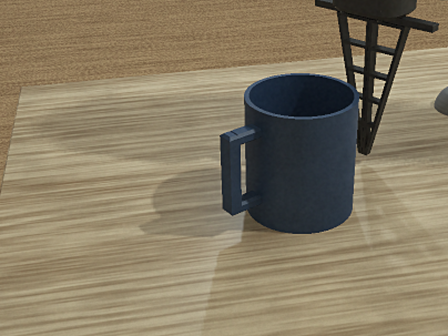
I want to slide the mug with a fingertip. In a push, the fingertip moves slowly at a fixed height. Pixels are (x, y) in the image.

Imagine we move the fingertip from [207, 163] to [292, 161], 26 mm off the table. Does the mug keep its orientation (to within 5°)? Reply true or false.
false
